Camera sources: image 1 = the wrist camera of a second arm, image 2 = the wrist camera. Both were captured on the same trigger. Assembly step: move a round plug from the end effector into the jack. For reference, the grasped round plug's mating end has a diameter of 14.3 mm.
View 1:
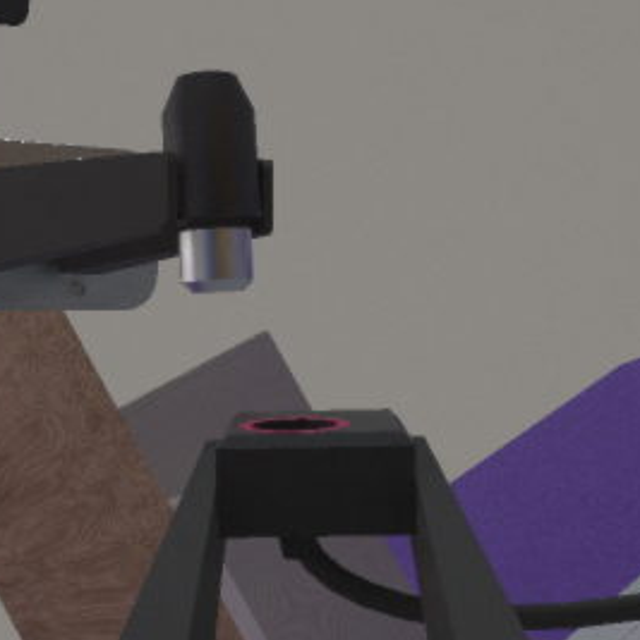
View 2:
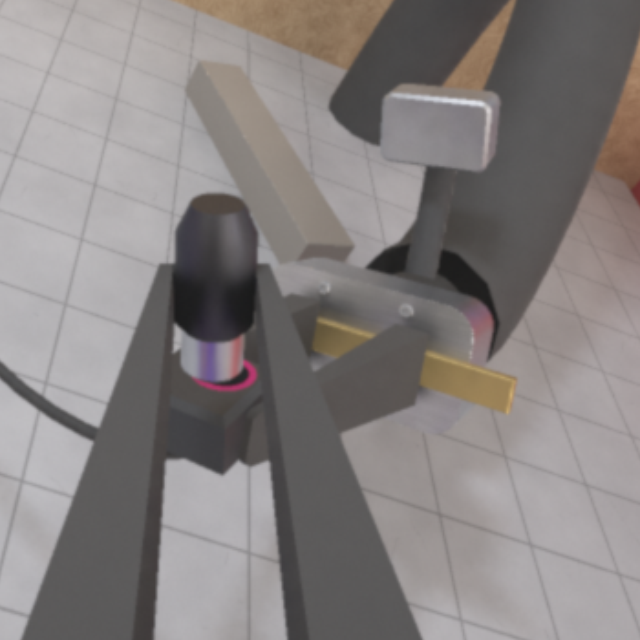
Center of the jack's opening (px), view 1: (294, 424)
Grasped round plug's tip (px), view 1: (217, 292)
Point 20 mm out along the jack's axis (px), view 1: (291, 304)
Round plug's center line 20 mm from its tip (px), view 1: (212, 190)
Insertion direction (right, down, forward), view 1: [0.03, 1.00, 0.03]
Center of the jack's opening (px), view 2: (223, 372)
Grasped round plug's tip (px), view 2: (211, 370)
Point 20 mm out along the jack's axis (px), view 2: (226, 307)
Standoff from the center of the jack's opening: 21.7 mm
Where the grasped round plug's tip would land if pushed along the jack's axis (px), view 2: (208, 450)
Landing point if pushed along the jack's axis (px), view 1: (221, 403)

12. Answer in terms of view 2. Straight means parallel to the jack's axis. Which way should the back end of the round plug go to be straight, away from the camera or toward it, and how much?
Away from the camera, 3 degrees.

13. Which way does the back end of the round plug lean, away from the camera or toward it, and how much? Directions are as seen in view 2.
Toward the camera, 3 degrees.

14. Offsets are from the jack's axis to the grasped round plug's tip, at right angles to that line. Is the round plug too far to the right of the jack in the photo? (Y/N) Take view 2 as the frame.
N

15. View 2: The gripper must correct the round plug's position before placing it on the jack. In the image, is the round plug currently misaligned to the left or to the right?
To the left

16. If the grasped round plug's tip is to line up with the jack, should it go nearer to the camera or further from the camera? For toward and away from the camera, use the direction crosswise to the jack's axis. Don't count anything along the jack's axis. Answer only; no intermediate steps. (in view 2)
Further

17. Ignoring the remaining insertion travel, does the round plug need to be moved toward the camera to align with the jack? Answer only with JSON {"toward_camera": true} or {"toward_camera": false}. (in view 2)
{"toward_camera": false}

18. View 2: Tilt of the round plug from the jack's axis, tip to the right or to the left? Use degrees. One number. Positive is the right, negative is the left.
0
